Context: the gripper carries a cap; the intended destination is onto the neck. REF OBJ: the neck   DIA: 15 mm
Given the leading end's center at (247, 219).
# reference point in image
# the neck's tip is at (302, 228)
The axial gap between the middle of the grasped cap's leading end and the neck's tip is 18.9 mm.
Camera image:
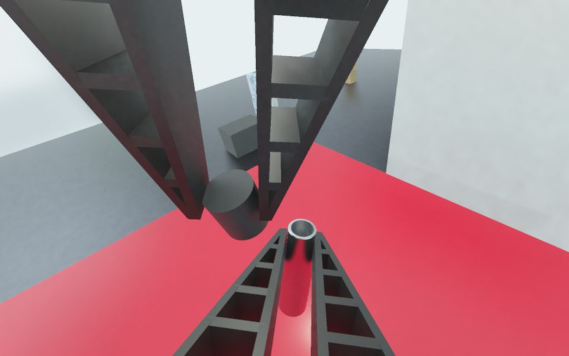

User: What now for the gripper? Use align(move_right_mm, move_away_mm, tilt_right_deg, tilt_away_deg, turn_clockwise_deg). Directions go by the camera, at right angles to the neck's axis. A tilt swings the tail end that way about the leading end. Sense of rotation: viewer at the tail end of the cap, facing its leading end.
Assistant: align(25.9, 15.8, 17, 16, 0)
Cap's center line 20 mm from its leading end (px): (228, 190)
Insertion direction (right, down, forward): [-0.06, 0.84, 0.54]
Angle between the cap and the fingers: 19 deg
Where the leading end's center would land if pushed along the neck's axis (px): (248, 249)
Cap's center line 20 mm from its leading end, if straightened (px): (246, 179)
